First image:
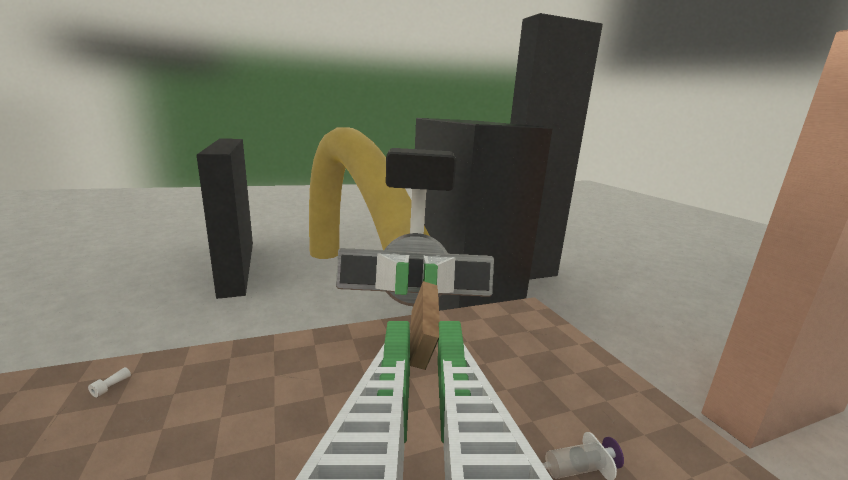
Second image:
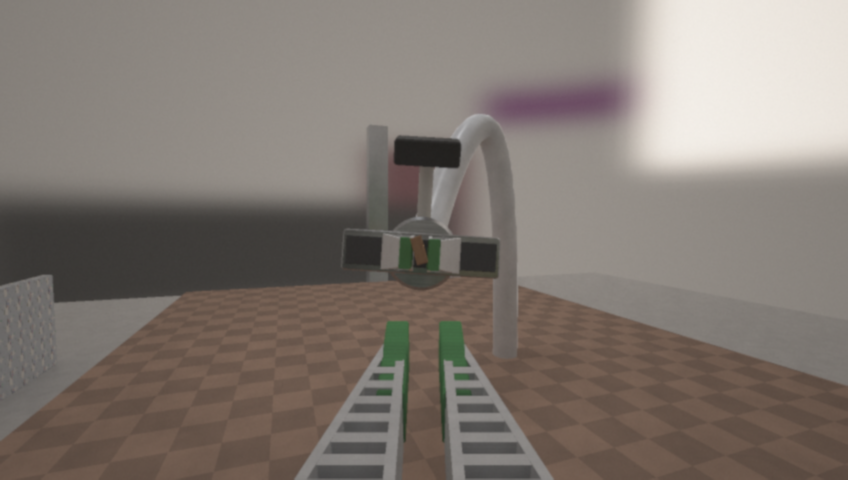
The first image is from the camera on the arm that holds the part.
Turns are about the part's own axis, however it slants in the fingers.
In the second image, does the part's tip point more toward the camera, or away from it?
Toward
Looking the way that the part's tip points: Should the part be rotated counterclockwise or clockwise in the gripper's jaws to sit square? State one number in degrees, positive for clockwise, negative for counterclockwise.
-18.6
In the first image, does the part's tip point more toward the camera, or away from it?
Away
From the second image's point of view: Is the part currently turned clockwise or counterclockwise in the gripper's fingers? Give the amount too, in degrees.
Counterclockwise, 18.6 degrees
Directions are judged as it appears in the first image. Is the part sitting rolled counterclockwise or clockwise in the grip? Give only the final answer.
Clockwise
